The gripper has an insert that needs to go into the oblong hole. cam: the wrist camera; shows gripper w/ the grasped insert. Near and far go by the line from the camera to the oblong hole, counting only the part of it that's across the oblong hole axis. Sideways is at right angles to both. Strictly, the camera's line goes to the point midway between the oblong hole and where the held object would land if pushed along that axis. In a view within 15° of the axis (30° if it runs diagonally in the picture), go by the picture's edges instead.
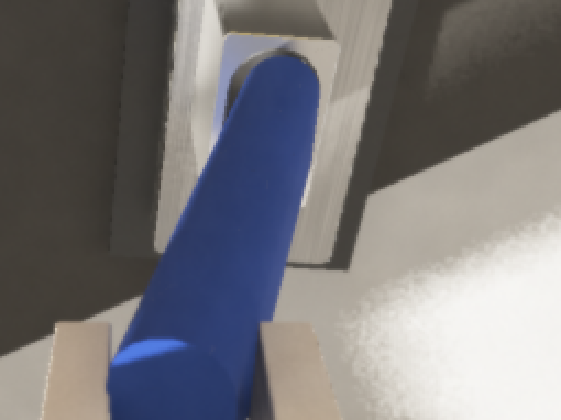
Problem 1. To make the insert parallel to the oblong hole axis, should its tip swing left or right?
left
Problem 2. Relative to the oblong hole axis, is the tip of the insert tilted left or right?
right
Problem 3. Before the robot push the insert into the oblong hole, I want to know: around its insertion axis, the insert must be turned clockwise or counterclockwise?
Clockwise
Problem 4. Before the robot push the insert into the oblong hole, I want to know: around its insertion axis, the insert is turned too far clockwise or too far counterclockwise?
Too far counterclockwise
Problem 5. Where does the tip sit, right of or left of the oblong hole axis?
right
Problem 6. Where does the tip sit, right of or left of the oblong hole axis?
right
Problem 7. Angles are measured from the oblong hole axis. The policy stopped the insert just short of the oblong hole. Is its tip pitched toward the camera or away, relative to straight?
Its tip is pitched away from the camera.
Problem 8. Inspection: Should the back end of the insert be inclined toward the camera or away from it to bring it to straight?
The back end should be inclined 7° away from the camera.
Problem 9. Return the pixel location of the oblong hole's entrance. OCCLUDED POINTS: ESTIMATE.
(267, 126)
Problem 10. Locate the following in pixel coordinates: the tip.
(277, 126)
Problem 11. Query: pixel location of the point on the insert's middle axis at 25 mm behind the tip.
(265, 162)
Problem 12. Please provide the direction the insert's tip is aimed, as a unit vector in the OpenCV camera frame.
[0.25, -0.56, 0.79]
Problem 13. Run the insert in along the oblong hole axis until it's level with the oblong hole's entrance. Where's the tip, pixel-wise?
(276, 122)
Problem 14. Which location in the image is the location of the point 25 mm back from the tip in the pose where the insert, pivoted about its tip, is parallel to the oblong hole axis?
(290, 167)
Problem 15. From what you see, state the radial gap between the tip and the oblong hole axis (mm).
3
